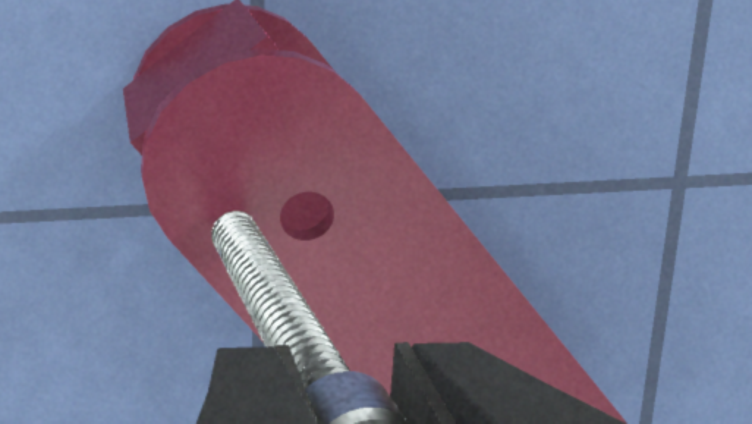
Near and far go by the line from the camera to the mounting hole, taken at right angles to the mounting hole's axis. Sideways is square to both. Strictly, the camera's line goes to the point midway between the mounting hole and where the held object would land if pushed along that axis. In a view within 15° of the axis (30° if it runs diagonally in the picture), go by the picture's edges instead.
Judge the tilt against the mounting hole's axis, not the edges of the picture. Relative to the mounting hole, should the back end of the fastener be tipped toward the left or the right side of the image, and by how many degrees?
Toward the left side, 6 degrees
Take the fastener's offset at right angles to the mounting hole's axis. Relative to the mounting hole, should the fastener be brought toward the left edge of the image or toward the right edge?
It should be brought toward the right edge.
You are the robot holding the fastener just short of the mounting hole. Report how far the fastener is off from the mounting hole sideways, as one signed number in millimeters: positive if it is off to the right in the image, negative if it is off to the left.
-7.8 mm
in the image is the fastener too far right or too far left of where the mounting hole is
too far left
